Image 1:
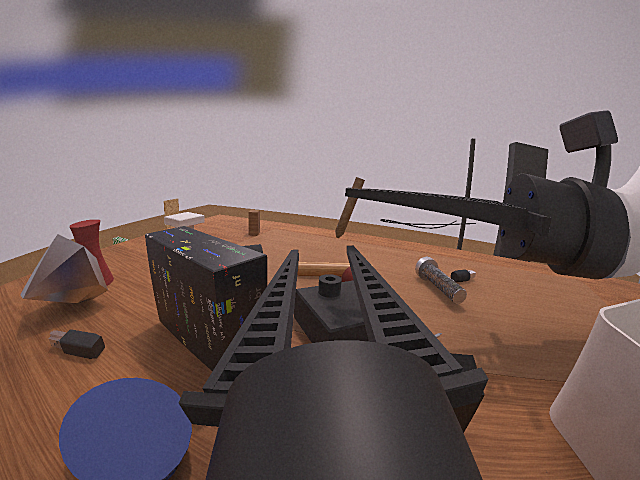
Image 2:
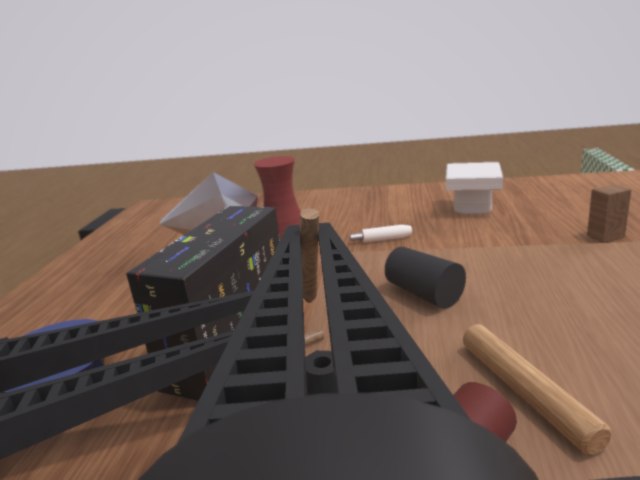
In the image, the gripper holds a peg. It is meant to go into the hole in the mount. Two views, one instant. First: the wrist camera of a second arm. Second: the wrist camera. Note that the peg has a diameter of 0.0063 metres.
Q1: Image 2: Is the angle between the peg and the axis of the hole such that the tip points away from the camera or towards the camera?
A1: away
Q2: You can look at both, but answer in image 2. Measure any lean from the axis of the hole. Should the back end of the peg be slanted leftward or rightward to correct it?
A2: It should be slanted leftward.
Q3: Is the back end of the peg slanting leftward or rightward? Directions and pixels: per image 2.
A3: It slants rightward.
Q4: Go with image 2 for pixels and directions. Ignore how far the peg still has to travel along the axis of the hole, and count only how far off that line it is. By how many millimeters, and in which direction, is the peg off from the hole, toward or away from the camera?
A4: 3 mm toward the camera
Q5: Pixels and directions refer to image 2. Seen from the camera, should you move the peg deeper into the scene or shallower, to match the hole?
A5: Deeper
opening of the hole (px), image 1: [330, 278]
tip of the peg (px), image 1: [337, 237]
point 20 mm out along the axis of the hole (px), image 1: [332, 252]
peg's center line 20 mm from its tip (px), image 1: [348, 209]
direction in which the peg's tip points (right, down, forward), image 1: [-0.35, 0.90, 0.24]
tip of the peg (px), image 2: [309, 301]
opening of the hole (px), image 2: [321, 362]
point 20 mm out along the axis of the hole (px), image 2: [317, 321]
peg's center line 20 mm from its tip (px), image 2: [309, 262]
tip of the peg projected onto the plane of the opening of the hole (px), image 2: [317, 367]
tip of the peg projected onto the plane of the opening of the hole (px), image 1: [334, 280]
